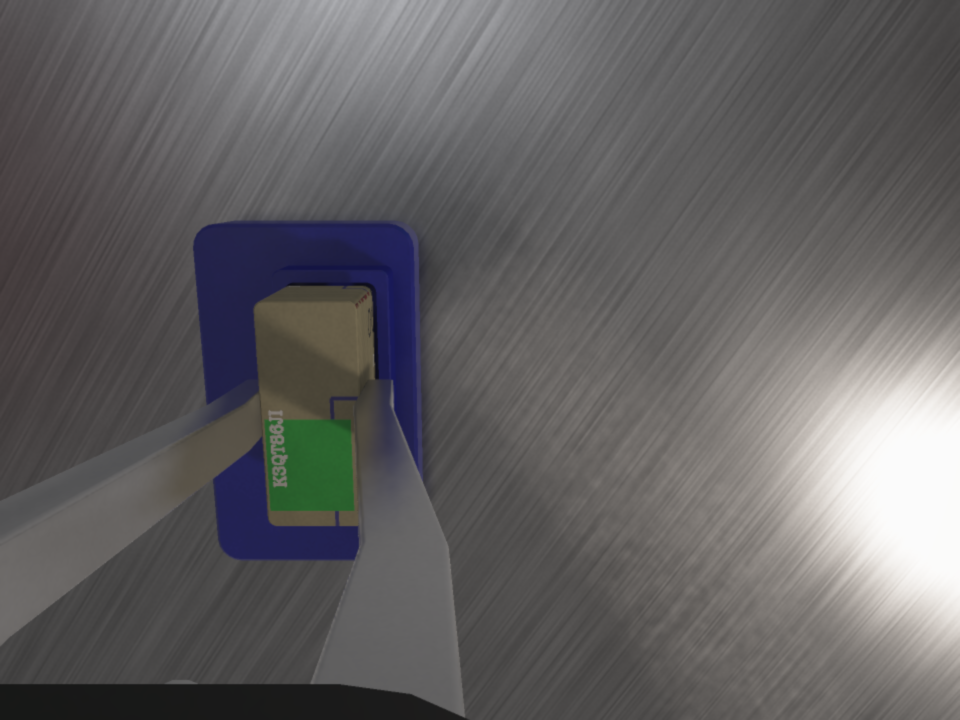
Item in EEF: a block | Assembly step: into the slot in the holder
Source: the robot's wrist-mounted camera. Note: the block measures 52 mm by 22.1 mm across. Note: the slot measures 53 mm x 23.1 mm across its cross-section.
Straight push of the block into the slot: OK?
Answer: Yes. It's lined up and straight, so slide it straight in.

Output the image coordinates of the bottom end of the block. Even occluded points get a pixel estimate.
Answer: (331, 389)

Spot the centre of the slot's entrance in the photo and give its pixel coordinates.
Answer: (334, 385)

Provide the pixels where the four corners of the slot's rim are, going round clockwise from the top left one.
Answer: (283, 282), (376, 282), (382, 481), (295, 481)

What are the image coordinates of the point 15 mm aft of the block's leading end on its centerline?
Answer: (318, 406)

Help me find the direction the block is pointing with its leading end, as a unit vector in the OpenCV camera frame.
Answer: [0.00, -0.23, 0.97]

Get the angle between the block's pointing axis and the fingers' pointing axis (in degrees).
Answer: 0

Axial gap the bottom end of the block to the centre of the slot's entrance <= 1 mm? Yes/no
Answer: no

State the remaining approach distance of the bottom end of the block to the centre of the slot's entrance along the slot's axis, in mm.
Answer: 4.6 mm

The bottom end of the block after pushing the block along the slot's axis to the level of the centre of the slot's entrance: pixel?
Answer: (334, 384)
